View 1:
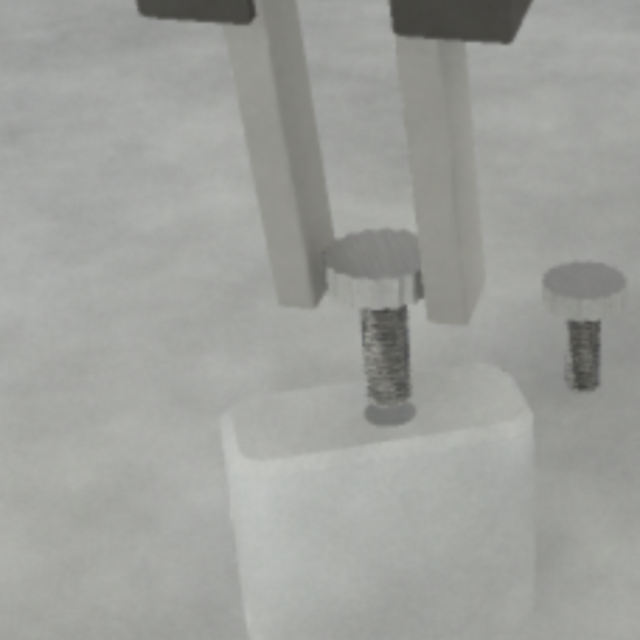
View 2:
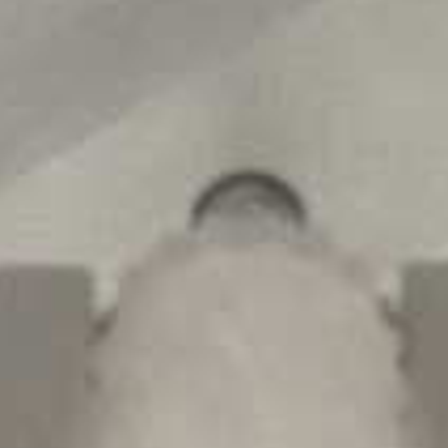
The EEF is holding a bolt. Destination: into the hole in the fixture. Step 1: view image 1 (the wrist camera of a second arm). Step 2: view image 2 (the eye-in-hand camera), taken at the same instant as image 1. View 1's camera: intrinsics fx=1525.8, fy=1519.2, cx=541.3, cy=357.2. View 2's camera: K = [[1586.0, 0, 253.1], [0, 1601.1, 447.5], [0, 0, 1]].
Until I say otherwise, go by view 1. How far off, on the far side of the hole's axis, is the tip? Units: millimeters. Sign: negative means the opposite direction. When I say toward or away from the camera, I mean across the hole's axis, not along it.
0.5
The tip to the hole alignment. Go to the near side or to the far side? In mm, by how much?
0.5 mm to the near side
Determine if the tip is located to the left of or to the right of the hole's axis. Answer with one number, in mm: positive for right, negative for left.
0.1
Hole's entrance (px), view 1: (389, 412)
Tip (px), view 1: (389, 396)
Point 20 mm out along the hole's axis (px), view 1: (383, 310)
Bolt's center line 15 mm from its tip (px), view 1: (384, 319)
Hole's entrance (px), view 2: (248, 227)
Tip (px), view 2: (247, 235)
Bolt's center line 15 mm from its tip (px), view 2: (248, 314)
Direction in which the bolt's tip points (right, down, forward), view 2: [-0.01, -0.46, 0.89]
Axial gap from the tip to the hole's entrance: 3.0 mm
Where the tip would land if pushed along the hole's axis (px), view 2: (247, 221)
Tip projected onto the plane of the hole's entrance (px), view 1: (390, 410)
